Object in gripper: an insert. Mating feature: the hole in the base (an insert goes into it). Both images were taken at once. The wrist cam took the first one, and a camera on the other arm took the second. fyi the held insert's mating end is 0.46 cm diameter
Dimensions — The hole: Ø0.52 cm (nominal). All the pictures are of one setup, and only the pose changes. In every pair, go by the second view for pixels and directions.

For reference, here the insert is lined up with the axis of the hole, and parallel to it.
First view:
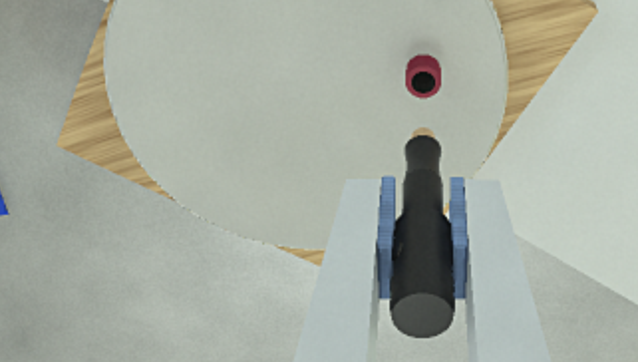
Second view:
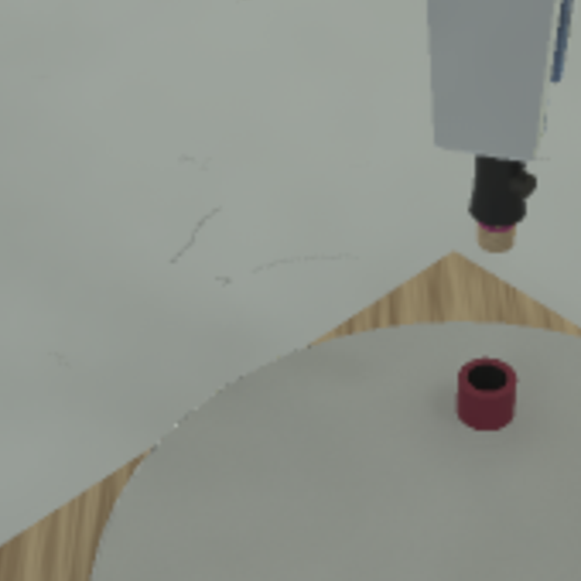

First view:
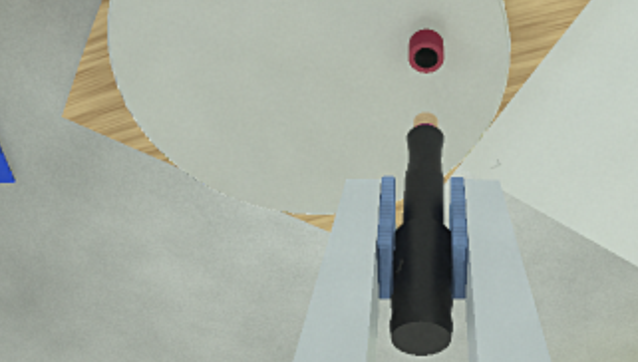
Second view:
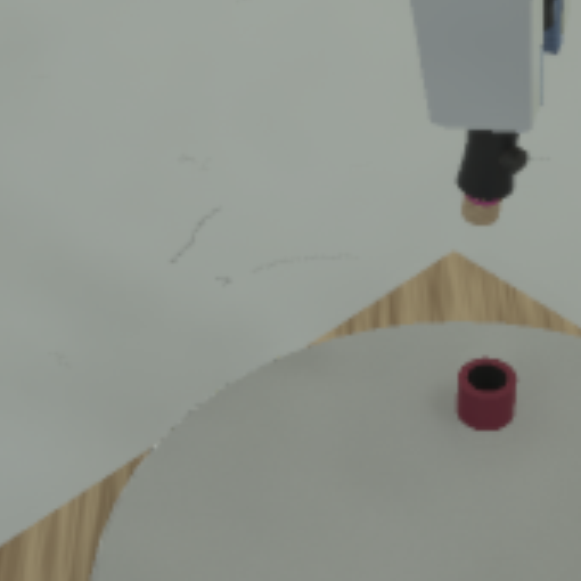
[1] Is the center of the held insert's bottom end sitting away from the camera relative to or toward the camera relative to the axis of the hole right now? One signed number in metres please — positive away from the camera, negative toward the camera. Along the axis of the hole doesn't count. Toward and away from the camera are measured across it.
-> 0.0003
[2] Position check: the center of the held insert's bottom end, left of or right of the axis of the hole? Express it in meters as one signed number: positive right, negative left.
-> -0.0021
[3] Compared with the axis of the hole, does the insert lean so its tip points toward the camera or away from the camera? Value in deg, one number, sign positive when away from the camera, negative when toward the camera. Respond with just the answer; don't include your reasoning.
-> 2
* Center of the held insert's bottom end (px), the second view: (479, 214)
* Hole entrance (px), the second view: (487, 377)

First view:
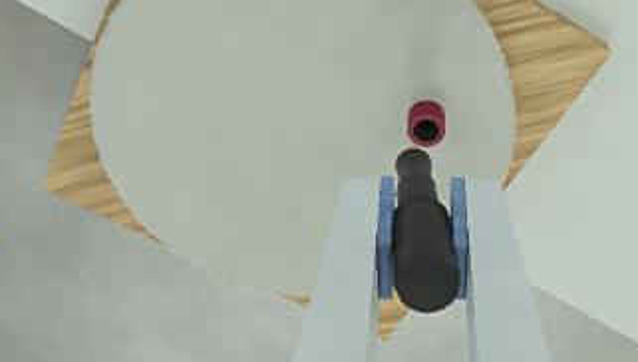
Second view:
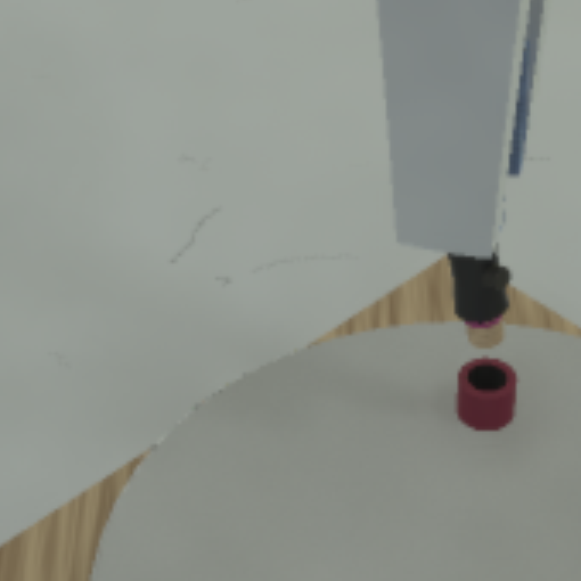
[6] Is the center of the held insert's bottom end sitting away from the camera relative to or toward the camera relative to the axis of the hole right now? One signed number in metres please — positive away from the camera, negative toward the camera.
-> -0.0026
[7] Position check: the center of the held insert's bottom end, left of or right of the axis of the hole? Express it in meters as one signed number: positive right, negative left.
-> -0.0004
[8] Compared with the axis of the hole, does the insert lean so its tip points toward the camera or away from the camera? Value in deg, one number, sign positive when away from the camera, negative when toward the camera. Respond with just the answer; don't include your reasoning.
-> -5
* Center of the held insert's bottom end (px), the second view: (486, 338)
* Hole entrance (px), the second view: (487, 377)

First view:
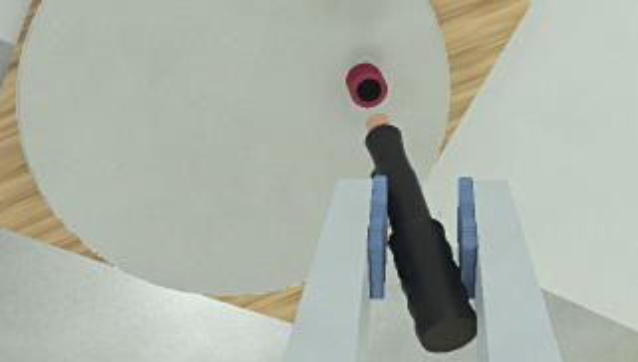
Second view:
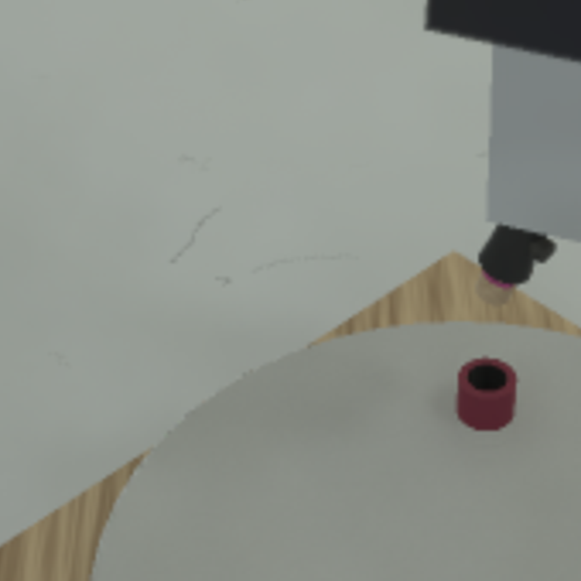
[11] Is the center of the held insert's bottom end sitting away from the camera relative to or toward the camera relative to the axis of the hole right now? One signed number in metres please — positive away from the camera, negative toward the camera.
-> -0.0011
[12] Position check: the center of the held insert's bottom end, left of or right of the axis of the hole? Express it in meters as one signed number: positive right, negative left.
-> -0.0001
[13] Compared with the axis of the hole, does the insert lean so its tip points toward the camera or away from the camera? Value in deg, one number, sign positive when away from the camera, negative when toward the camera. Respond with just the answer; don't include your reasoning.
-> 1
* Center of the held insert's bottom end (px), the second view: (491, 293)
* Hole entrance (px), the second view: (487, 377)
